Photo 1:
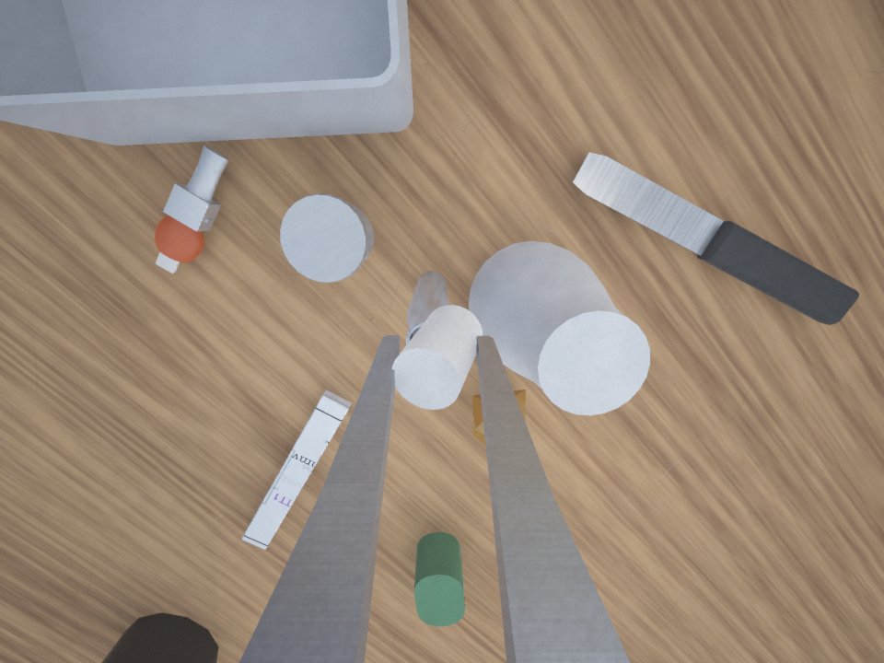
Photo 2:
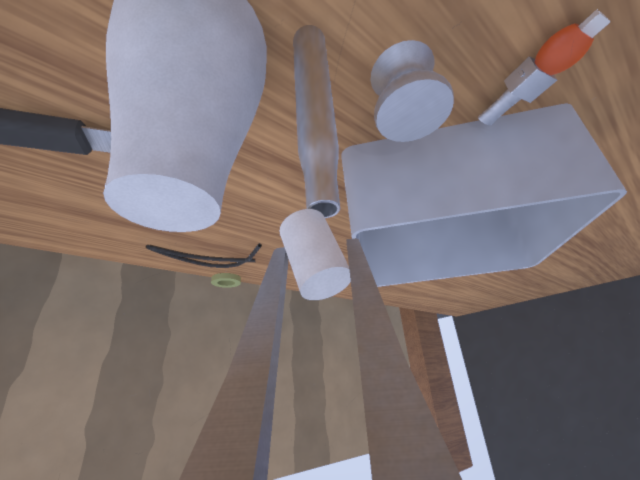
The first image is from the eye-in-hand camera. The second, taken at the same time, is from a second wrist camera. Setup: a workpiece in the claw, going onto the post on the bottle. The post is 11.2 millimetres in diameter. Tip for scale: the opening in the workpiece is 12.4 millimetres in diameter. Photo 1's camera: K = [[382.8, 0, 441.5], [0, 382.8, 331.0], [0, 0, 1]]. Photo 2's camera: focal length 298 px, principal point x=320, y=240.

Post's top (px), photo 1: x=425, y=341
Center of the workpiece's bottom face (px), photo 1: x=454, y=331
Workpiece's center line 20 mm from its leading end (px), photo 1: x=431, y=370
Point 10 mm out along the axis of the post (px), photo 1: x=424, y=353
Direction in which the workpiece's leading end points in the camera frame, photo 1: [0.29, -0.44, 0.85]
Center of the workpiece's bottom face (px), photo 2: x=302, y=226
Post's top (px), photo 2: x=323, y=210
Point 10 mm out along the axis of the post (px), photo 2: x=325, y=237
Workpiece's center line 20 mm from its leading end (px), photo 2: x=322, y=272
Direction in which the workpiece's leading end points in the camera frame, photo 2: [-0.33, -0.72, 0.61]
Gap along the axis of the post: 2.8 mm
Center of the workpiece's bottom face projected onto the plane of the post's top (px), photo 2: x=302, y=219
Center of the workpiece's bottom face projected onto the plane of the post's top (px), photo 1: x=453, y=328
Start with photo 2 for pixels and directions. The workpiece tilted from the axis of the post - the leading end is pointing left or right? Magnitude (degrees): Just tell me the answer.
Left, 15.5 degrees
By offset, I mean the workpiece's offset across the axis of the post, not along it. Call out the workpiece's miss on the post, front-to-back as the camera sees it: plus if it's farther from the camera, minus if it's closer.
+4.9 mm
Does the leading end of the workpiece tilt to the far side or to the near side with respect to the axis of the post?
Far side
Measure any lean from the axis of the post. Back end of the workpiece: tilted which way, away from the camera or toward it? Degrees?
Toward the camera, 13.2°
